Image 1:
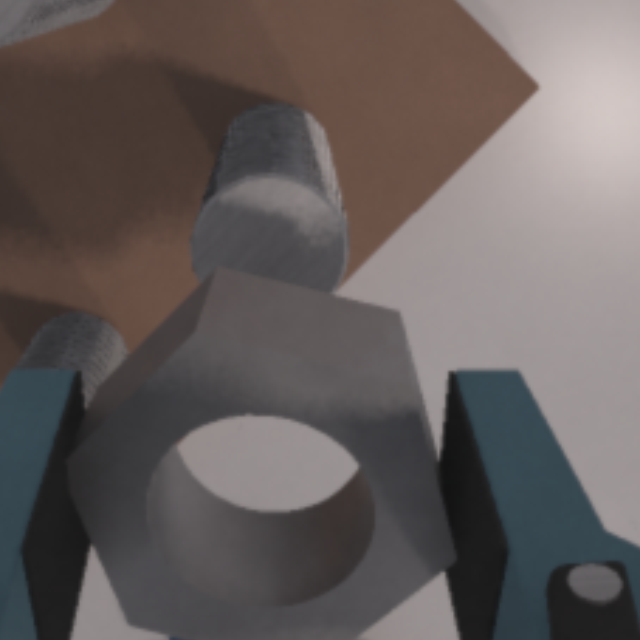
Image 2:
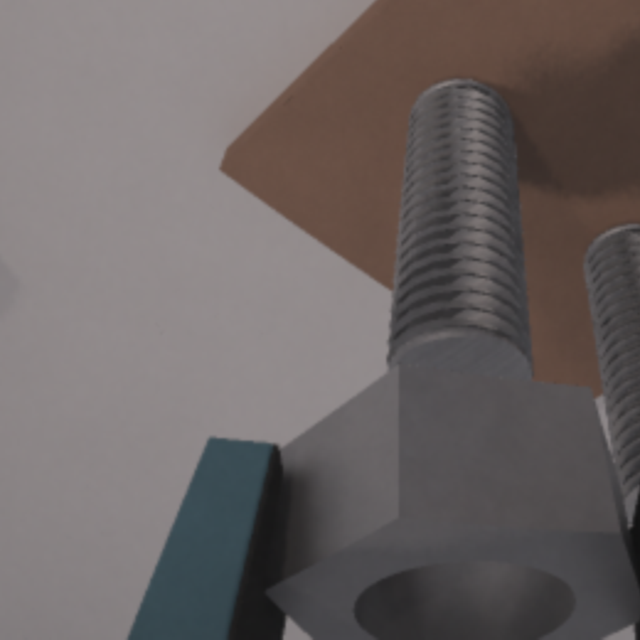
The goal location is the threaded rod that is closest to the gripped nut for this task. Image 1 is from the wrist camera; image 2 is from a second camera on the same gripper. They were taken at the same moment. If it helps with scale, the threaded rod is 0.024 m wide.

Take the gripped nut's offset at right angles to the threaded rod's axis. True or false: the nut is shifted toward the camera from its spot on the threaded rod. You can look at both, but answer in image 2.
True
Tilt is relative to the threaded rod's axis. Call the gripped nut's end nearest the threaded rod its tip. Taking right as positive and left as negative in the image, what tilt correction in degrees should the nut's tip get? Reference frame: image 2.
3°
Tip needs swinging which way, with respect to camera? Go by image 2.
Toward the camera.
